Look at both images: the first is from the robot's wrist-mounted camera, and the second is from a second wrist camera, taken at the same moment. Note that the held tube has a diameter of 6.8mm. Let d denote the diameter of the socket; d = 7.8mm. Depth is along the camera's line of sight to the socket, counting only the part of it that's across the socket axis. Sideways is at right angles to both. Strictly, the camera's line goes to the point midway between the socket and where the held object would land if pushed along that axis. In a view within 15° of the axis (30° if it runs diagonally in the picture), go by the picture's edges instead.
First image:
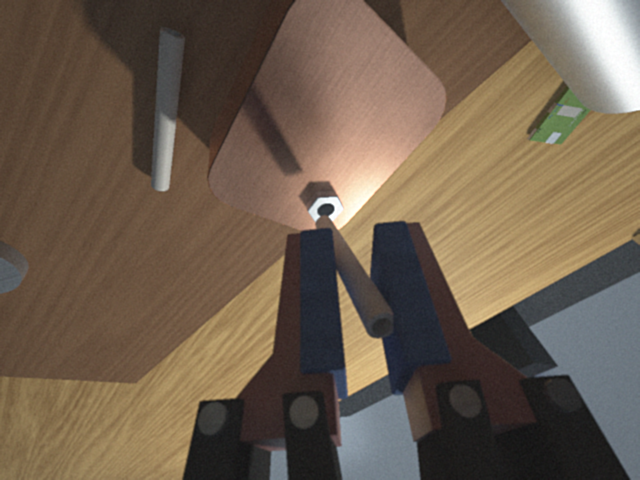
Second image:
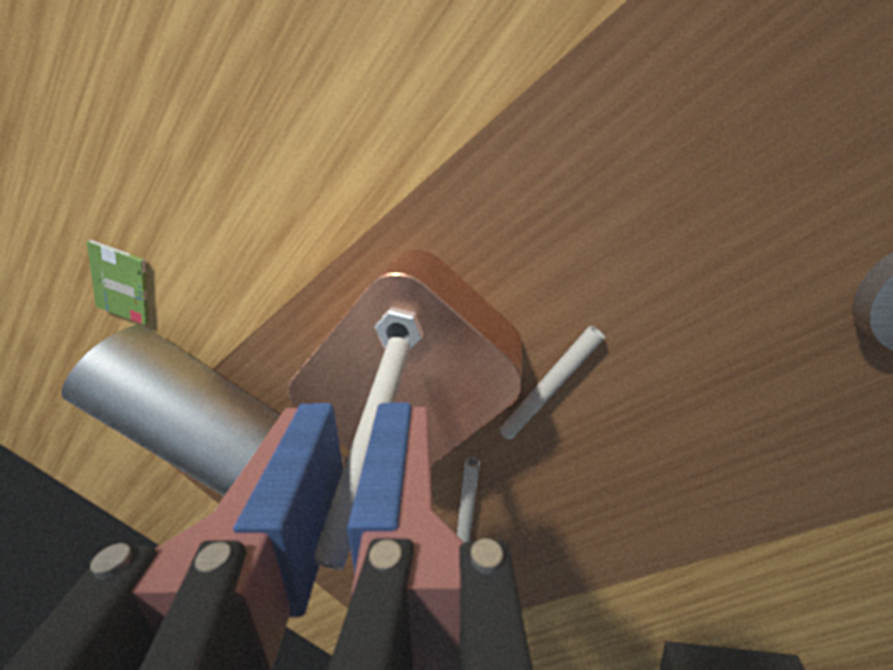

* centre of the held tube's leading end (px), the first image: [323, 223]
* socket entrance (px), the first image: [326, 210]
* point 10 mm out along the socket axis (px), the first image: [331, 227]
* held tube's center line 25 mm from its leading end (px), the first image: [339, 252]
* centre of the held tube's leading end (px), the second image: [399, 344]
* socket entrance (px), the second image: [397, 333]
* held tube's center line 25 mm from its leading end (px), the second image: [375, 418]
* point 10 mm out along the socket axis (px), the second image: [388, 348]
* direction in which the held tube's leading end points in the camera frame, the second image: [0.18, -0.75, 0.63]
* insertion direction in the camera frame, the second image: [0.16, -0.45, 0.88]
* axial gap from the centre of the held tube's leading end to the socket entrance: 7.3 mm
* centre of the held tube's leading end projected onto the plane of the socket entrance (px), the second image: [405, 334]
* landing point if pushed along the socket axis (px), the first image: [319, 211]
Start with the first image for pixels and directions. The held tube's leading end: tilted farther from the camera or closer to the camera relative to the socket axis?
farther
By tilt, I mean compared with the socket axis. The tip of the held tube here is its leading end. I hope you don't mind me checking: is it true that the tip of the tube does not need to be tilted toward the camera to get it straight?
No
